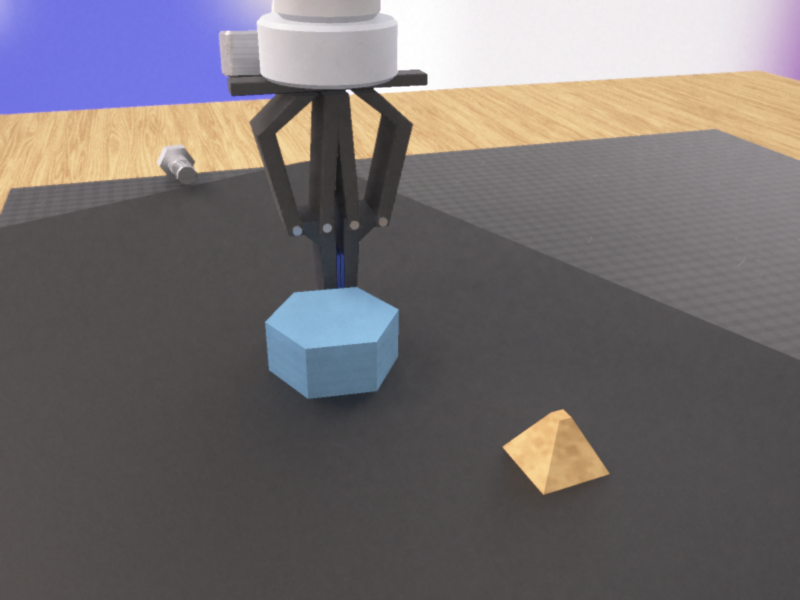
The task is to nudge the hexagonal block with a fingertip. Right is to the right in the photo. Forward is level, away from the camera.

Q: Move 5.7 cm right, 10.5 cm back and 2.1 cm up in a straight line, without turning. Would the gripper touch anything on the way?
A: Yes.
